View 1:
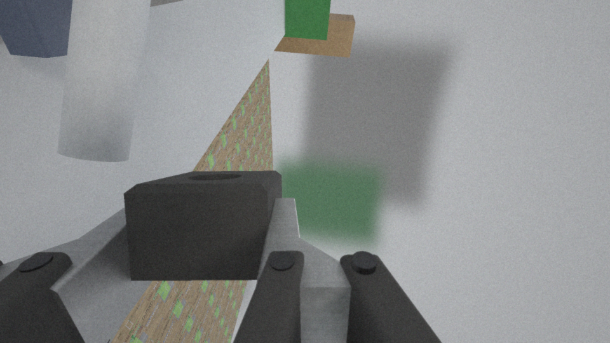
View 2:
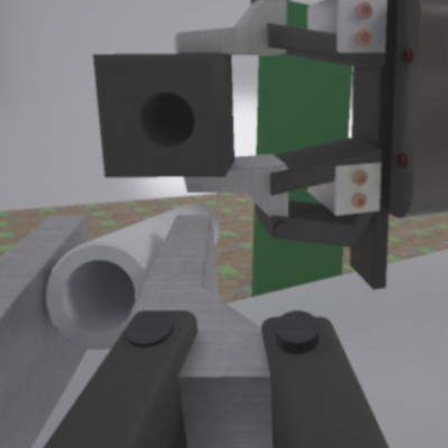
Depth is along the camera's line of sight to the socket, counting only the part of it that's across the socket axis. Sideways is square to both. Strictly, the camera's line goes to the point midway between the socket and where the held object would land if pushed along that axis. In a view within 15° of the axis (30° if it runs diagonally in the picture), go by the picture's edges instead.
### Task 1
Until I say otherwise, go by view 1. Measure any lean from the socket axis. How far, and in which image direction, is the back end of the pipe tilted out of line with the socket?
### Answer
11° to the right
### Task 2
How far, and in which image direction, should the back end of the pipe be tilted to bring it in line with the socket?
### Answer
11° to the left
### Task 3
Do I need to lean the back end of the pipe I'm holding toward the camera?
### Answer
No.
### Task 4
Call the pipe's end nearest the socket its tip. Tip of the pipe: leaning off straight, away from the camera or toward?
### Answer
Away
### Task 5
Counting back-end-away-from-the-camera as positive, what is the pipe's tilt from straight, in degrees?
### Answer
-8 degrees
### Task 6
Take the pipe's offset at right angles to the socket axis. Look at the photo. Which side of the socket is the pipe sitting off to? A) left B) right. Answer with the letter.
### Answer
A
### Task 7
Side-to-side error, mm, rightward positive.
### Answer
-29.6 mm
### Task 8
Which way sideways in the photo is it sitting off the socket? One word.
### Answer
left
